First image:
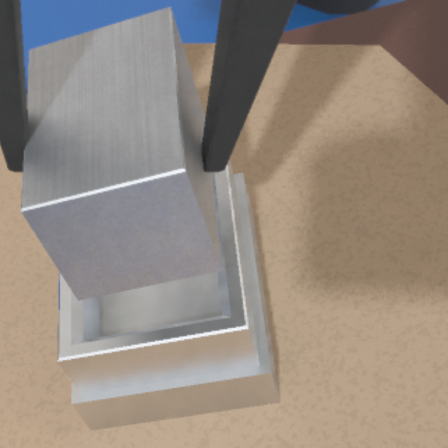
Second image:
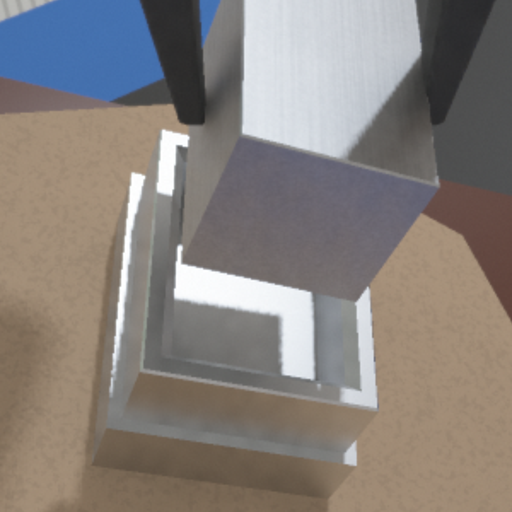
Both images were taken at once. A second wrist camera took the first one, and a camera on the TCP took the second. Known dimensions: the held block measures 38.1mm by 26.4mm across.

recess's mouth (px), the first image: (144,242)
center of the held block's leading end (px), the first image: (144,204)
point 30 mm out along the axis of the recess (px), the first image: (101,141)
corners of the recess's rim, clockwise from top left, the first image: (80,185), (203,157), (220,310), (80,335)
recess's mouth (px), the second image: (264,261)
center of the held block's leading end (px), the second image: (269,184)
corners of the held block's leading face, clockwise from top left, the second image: (191,76), (344,117), (356,303), (179,265)
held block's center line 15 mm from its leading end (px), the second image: (305,116)
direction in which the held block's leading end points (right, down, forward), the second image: [-0.34, 0.54, 0.77]
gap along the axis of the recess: 14.6 mm
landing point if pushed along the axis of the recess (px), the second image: (242,243)
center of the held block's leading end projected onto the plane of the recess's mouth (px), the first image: (162,250)

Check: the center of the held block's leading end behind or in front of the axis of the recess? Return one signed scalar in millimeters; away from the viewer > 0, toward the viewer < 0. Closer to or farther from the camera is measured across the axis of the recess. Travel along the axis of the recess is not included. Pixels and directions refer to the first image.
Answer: -3.8

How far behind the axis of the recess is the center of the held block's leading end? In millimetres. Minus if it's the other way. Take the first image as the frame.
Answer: -3.8

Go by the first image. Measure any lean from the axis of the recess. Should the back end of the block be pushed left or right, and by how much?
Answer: Right, 1.6°
